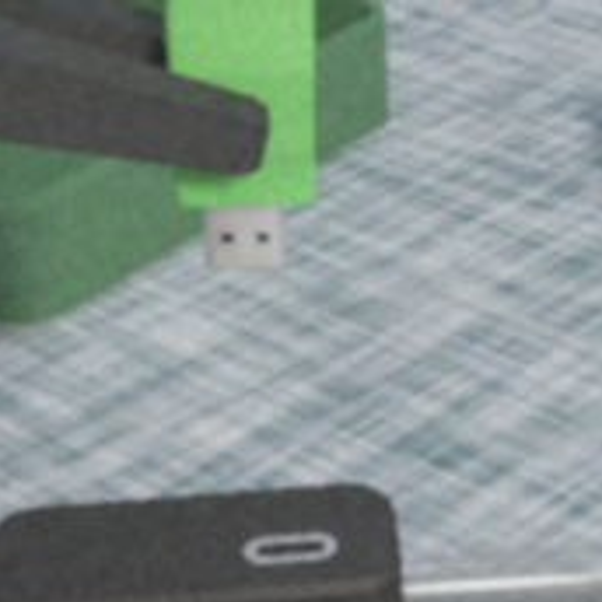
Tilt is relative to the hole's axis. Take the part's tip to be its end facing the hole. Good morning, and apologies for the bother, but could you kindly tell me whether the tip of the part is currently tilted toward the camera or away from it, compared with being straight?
Toward
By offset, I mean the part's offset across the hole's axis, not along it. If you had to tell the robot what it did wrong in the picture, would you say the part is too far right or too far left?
I'd say it's too far left.
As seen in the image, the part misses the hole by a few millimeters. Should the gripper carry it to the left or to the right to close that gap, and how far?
To the right, 2 mm
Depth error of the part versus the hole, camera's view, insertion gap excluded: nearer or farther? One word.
farther
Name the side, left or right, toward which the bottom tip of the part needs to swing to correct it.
right
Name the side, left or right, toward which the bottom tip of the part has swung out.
left
